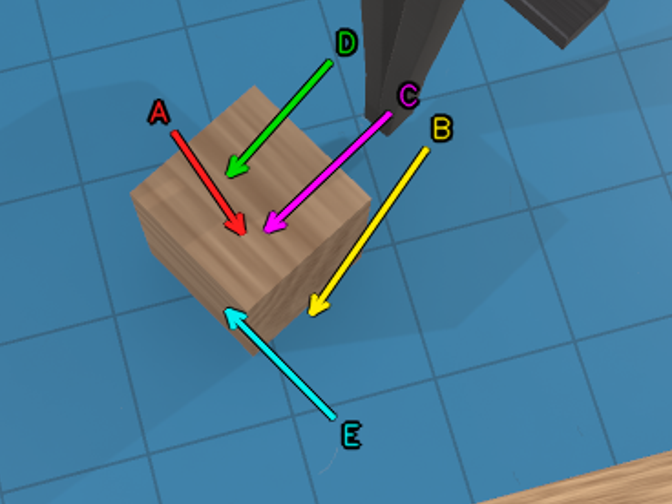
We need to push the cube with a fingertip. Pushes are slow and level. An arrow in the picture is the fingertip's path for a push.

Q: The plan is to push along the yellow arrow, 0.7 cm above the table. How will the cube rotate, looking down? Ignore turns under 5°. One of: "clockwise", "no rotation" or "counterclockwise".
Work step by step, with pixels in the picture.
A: The push goes from (426, 149) to (312, 312).
In the picture, it goes mostly down.
The center of mass is at (253, 227). Projected to the push's height, it's at (255, 248).
The push's line passes right of the center of mass.
Pushing down, right of the center of mass, turns it clockwise.
Answer: clockwise
